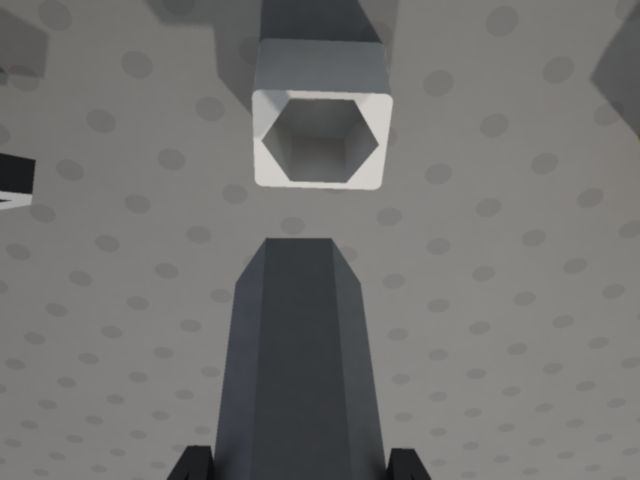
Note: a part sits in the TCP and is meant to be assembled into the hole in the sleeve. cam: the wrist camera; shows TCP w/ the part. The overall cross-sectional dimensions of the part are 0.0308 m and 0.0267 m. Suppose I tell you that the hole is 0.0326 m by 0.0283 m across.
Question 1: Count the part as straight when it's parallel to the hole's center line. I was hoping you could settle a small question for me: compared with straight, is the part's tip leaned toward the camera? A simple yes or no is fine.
No

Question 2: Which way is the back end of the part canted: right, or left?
It's canted right.

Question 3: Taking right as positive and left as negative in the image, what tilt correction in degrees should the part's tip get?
2°

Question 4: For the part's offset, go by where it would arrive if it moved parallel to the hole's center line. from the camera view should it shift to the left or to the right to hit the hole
to the right

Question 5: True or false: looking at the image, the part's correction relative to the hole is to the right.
True

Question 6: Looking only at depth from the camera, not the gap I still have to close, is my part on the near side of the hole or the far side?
It's on the far side.

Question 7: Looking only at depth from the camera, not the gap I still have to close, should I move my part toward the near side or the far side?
Toward the near side.
